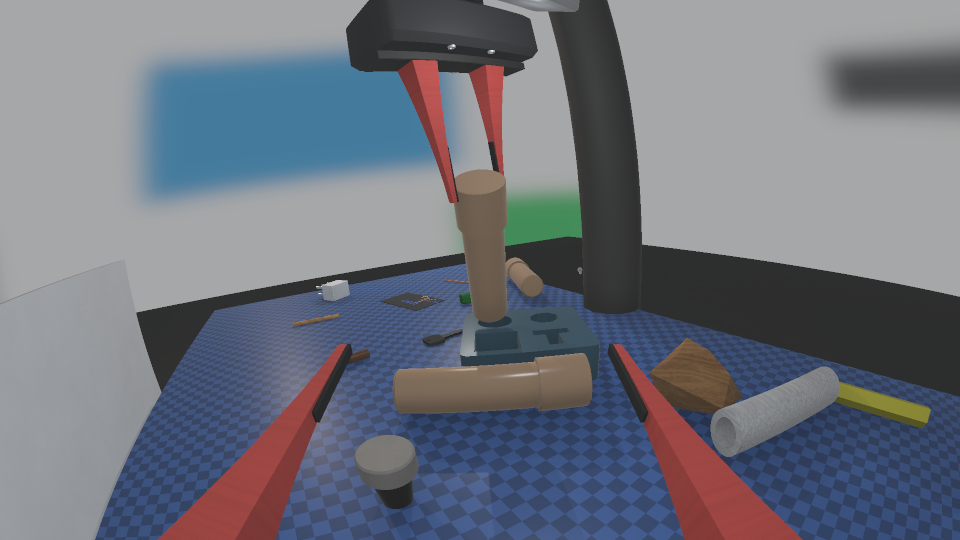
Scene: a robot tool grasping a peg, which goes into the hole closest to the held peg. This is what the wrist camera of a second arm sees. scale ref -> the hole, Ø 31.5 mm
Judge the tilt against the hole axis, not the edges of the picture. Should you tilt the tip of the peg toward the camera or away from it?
toward
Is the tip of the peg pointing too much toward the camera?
No
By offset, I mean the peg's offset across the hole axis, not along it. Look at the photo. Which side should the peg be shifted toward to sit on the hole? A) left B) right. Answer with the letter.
B
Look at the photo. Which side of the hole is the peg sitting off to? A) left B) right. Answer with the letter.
A
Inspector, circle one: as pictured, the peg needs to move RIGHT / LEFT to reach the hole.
Right
